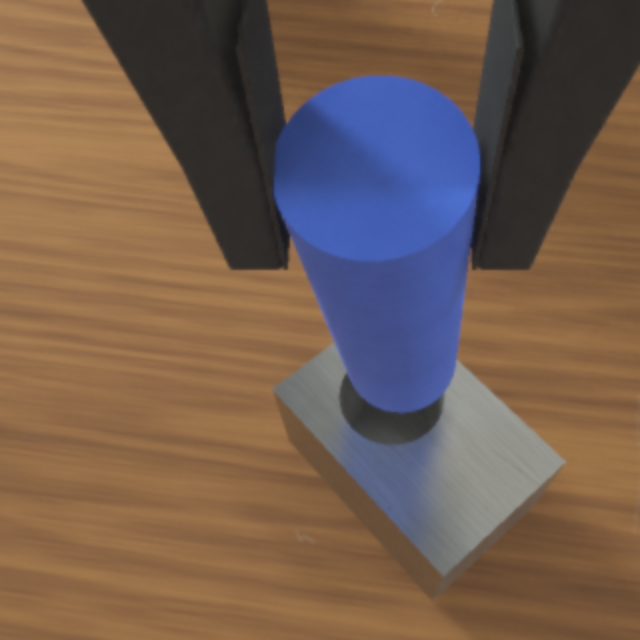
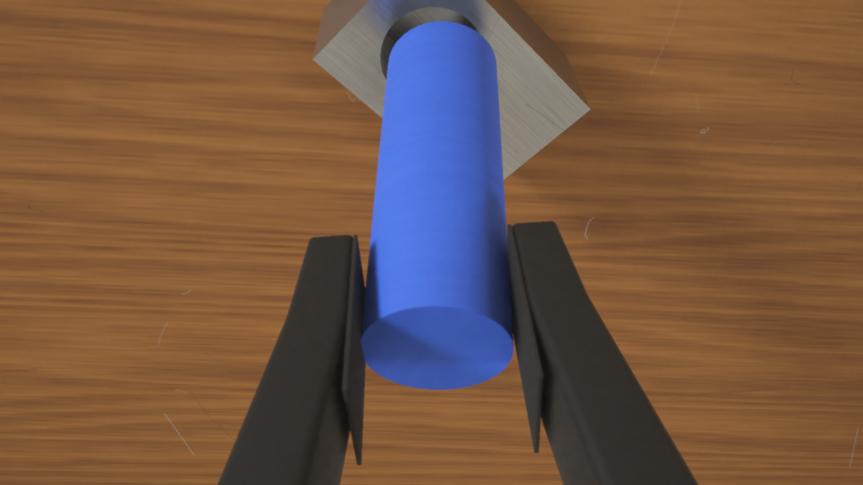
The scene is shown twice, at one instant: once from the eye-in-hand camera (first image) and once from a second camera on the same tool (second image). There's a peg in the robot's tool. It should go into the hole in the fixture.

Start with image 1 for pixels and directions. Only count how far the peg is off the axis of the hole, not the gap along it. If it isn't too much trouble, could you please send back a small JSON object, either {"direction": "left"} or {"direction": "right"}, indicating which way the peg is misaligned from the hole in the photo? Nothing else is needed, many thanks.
{"direction": "right"}
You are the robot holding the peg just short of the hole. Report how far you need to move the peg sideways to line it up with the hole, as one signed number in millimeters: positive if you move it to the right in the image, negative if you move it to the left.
-2.1 mm
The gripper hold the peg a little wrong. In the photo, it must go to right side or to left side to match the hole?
Left side
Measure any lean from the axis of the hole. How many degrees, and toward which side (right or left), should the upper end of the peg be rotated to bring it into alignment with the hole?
4° to the right
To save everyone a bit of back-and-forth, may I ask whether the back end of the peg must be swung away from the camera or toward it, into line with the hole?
Away
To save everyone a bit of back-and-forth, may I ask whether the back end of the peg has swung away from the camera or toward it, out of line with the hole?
Toward
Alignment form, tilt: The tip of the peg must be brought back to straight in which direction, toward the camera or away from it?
The tip must be brought back 11° toward the camera.
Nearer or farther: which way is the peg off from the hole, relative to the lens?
Farther
